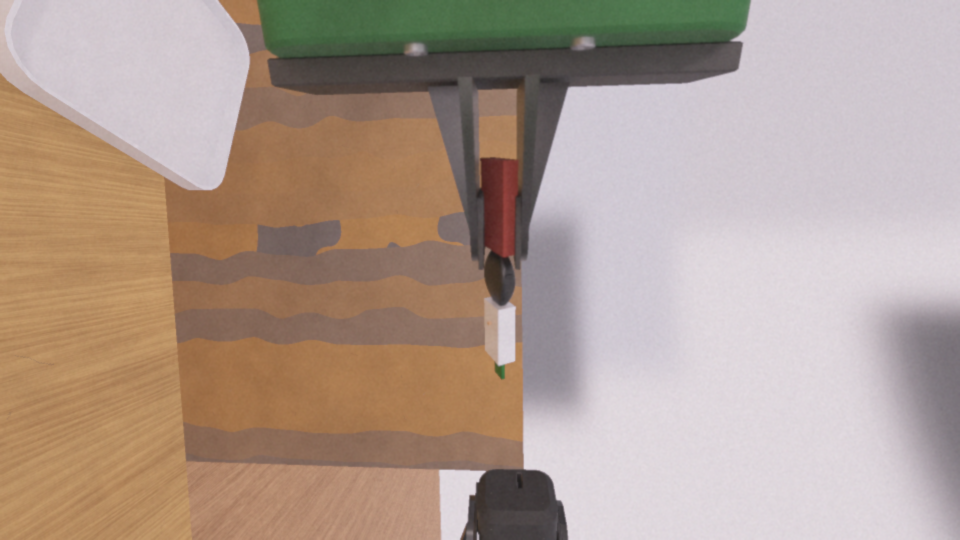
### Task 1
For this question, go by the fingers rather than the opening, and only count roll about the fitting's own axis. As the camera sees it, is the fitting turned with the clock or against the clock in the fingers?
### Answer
against
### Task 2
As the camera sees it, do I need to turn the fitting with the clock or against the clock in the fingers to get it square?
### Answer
with
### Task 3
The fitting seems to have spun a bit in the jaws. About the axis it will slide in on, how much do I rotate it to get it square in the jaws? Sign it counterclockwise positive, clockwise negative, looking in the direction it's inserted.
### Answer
-26°
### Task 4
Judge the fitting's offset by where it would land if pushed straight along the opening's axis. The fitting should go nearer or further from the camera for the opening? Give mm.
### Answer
Nearer, 13.2 mm.
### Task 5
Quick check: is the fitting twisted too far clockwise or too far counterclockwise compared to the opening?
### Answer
counterclockwise
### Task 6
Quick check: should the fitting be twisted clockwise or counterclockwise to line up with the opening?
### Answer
clockwise
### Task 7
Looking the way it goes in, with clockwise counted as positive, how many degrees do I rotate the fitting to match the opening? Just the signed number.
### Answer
+26
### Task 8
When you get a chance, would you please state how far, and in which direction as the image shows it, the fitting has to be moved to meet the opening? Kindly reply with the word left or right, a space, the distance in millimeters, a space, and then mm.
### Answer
right 6.5 mm
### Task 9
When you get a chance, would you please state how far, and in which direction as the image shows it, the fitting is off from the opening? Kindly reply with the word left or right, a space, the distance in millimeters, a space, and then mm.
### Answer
left 6.5 mm
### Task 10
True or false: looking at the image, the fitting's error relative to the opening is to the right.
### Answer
False
